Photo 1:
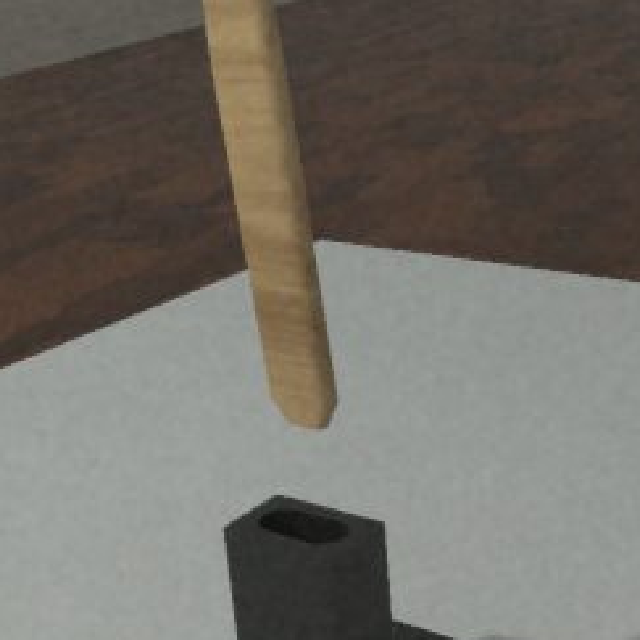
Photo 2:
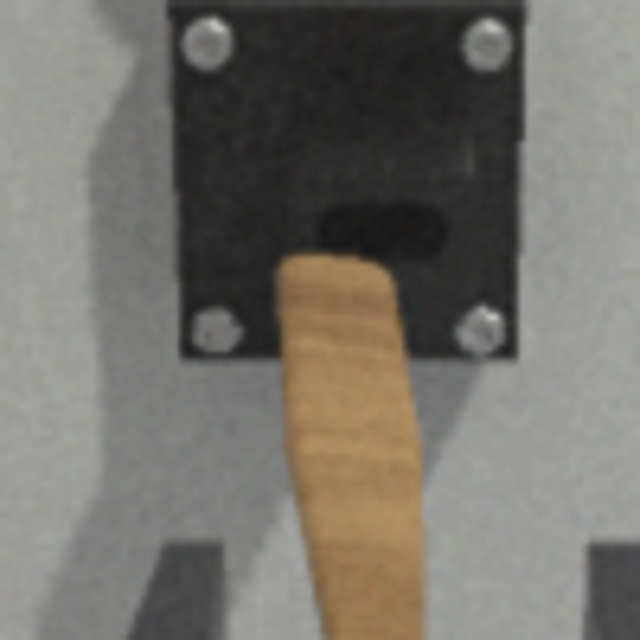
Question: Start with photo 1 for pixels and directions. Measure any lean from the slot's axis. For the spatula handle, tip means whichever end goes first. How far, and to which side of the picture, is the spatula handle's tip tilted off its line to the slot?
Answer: 4° to the right

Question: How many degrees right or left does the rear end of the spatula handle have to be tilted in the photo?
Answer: 4° right.

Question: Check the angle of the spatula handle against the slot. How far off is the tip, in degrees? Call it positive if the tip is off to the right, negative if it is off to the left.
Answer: +4°

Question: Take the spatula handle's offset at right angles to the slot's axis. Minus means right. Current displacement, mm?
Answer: -2.4 mm

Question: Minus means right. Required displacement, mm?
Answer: 2.4 mm

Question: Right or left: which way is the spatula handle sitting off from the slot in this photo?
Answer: right

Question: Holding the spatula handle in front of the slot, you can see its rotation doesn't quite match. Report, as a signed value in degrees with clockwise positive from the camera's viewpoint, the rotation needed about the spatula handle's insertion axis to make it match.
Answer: -8 degrees

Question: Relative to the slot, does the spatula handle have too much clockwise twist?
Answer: Yes.

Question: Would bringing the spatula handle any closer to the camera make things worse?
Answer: Yes

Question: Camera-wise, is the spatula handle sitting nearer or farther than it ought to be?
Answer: nearer
